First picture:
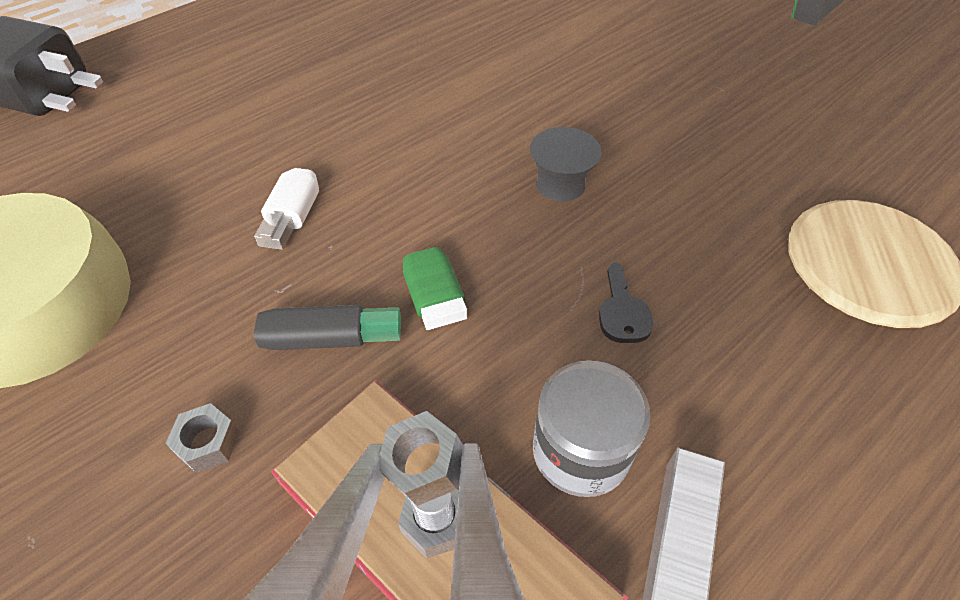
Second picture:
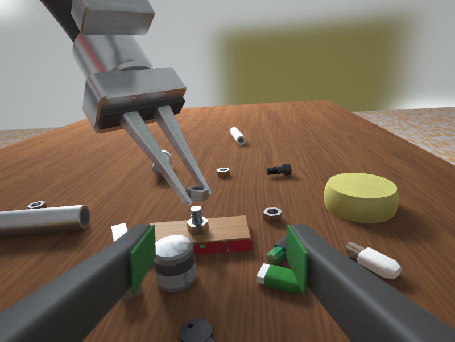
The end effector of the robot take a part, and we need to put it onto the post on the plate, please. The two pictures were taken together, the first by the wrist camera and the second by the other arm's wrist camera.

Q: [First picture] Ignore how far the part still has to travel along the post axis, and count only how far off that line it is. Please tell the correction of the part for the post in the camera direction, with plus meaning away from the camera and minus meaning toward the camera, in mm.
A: -3.2 mm
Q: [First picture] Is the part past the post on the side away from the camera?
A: Yes
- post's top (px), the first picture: (430, 493)
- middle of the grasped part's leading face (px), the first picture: (427, 465)
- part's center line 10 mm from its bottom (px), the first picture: (416, 450)
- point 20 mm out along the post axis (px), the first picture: (425, 465)
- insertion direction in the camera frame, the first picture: [0.00, 0.60, 0.80]
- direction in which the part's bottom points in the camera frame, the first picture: [0.23, 0.58, 0.78]
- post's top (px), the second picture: (195, 208)
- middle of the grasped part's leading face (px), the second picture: (196, 198)
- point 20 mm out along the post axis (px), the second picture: (193, 190)
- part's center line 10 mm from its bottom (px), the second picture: (197, 188)
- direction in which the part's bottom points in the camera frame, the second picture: [-0.10, 0.98, 0.19]
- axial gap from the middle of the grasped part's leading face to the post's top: 11.9 mm
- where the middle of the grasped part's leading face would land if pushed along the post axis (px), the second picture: (198, 209)
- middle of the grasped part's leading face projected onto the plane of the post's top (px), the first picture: (430, 481)
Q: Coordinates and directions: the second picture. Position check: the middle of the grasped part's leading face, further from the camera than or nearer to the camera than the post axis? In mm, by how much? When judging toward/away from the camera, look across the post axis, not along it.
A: nearer, 2.5 mm
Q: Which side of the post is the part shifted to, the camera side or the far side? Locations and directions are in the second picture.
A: The camera side, 2.5 mm.
